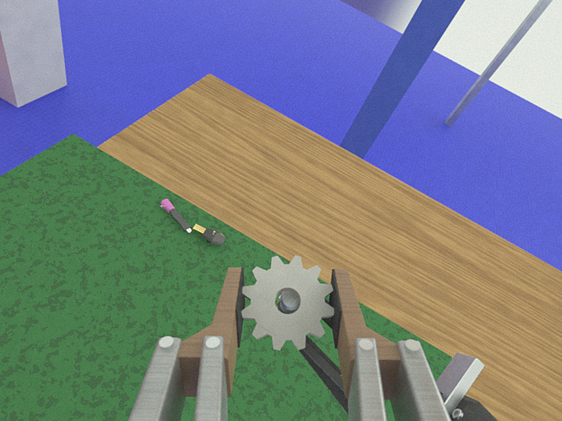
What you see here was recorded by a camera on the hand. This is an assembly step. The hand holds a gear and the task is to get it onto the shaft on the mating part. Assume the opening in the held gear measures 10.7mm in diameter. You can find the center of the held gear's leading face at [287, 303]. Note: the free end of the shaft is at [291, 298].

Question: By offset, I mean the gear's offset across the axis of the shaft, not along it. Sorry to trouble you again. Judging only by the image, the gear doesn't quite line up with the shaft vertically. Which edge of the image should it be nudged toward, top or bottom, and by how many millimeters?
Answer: Top, 2.5 mm
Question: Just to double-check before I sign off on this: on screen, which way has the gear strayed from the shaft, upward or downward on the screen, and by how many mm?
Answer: Downward, 2.5 mm
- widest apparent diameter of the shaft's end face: 18 px
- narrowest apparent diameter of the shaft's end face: 17 px
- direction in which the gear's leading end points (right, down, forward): [-0.01, 0.36, 0.93]
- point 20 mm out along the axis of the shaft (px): [292, 291]
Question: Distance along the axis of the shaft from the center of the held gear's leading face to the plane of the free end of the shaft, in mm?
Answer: Unclear from nearly end-on: roughly 0 to 16 mm. A side view would settle it.
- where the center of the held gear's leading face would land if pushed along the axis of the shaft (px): [287, 304]
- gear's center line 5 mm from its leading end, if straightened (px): [287, 301]
